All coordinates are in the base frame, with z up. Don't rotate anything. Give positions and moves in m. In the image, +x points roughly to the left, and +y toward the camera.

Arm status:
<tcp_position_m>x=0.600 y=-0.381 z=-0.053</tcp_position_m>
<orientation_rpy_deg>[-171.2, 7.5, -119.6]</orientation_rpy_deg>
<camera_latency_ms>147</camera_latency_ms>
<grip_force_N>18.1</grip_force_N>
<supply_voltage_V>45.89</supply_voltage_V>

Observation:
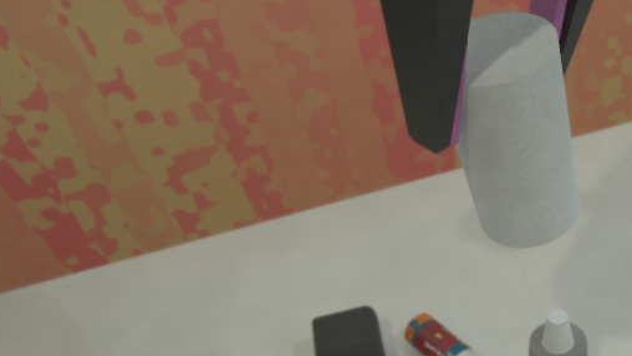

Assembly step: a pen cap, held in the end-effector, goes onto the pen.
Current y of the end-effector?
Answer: -0.381
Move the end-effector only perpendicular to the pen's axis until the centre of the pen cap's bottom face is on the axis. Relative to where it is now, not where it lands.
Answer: x=-0.005 y=0.004 z=0.000
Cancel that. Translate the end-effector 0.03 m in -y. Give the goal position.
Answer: x=0.600 y=-0.411 z=-0.053
